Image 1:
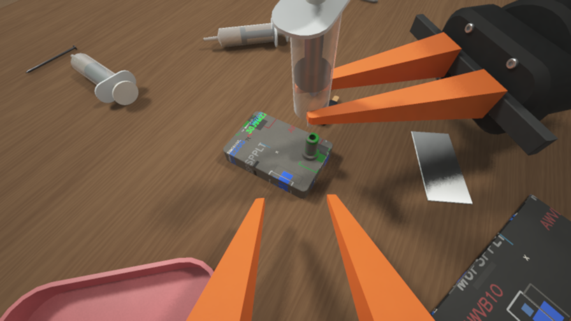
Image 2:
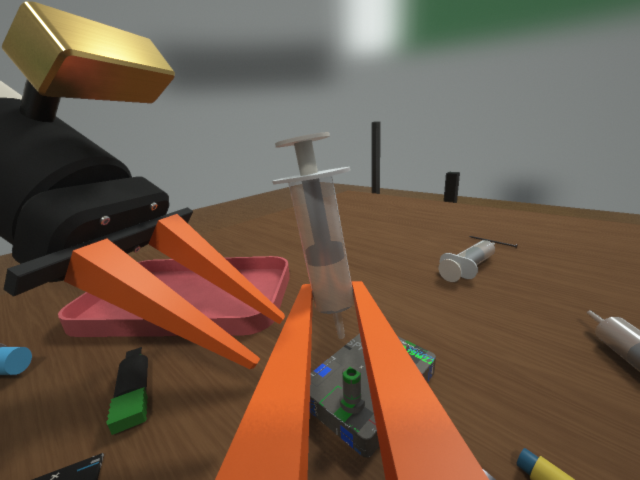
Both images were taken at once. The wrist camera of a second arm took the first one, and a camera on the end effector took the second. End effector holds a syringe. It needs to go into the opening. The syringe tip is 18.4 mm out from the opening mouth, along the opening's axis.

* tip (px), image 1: [310, 125]
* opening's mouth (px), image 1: [312, 137]
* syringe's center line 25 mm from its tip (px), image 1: [311, 100]
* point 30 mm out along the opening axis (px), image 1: [316, 106]
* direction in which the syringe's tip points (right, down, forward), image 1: [0.06, 0.42, 0.91]
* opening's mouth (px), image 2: [351, 372]
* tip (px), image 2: [341, 336]
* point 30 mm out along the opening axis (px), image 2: [350, 322]
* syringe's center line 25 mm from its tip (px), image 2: [332, 291]
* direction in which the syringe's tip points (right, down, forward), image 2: [0.19, 0.95, 0.25]
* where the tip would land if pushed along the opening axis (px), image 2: [342, 365]
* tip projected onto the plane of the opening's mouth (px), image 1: [307, 142]
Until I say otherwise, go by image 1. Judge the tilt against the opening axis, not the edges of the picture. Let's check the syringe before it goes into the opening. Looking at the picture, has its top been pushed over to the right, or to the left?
Left
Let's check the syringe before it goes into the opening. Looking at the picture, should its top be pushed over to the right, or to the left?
Right
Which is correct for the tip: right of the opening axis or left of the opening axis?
left
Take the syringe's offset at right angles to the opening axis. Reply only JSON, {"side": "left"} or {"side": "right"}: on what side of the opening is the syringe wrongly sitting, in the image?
{"side": "left"}
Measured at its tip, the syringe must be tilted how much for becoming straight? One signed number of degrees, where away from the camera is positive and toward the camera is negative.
-9°
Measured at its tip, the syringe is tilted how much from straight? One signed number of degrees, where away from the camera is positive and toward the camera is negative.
+9°
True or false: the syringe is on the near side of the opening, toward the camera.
True
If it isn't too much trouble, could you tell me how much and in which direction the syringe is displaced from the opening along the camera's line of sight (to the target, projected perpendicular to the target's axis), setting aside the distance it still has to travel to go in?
6 mm toward the camera
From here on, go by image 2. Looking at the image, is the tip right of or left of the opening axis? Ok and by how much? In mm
4 mm left
